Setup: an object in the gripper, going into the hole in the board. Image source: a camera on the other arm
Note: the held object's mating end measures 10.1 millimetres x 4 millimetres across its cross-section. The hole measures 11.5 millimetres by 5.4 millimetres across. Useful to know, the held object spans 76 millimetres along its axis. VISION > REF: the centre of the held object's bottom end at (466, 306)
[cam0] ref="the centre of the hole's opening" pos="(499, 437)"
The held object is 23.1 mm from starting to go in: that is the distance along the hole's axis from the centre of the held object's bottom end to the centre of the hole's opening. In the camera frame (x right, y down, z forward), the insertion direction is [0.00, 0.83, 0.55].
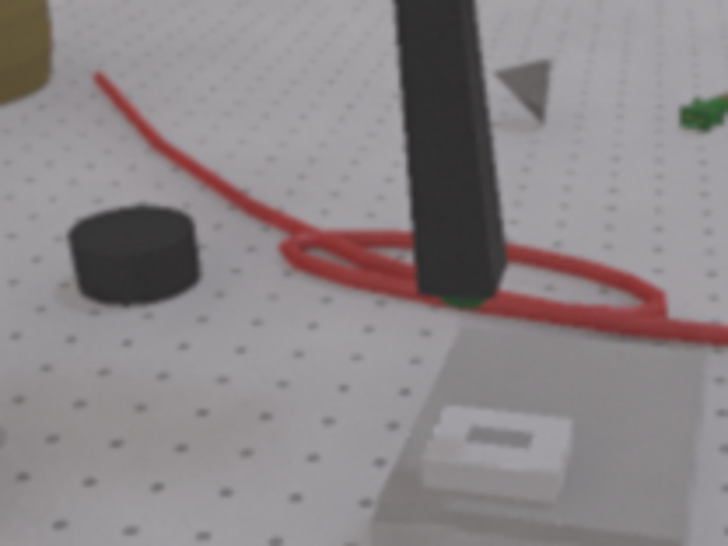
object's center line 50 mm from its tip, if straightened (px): (463, 1)
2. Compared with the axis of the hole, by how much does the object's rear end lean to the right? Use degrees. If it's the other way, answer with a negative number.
-4
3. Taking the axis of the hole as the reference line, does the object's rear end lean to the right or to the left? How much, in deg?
left, 4°
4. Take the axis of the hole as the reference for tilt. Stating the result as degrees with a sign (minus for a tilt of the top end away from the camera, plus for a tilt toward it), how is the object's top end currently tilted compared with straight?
+6°
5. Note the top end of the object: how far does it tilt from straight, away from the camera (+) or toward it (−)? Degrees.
-6°
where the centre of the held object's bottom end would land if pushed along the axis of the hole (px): (466, 420)
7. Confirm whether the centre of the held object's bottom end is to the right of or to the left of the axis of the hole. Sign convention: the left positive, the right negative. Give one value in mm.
5.9
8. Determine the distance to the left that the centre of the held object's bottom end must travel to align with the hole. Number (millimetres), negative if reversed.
-5.9
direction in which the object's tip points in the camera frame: [0.08, 0.77, 0.63]
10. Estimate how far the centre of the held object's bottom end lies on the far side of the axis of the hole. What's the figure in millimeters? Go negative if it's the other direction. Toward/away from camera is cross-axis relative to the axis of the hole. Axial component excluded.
5.5
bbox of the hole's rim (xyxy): [464, 425, 534, 449]
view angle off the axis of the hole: 57°
